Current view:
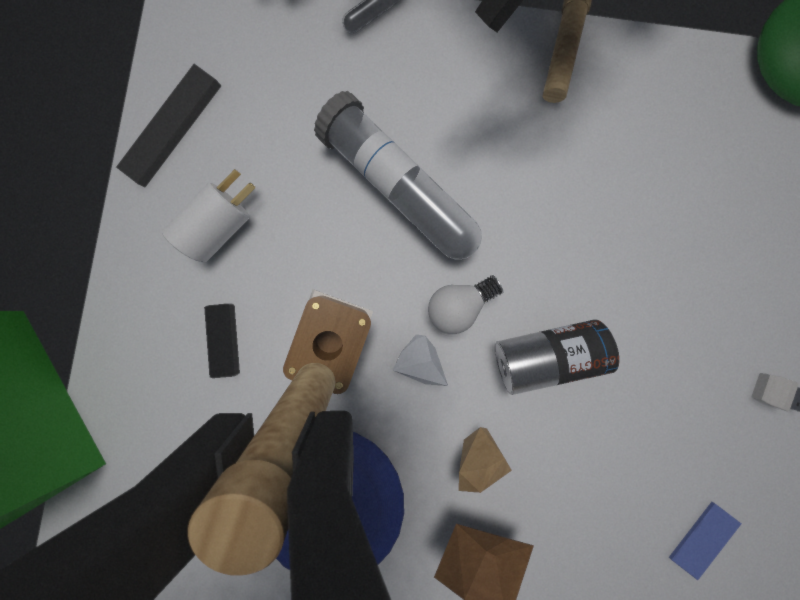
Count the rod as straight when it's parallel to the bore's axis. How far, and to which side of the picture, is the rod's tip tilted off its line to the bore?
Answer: 6° to the right

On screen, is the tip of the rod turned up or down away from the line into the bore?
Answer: up

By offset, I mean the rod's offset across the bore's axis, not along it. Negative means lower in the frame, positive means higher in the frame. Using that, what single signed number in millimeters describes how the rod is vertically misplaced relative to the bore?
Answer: -1.5 mm
